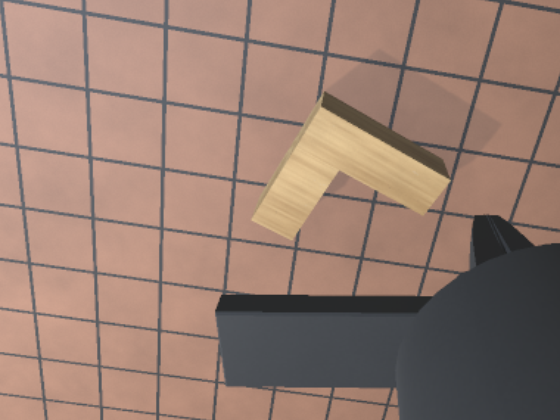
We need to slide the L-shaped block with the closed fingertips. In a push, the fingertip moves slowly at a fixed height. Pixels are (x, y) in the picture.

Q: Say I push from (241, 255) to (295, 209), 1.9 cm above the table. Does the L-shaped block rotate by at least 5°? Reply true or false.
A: false
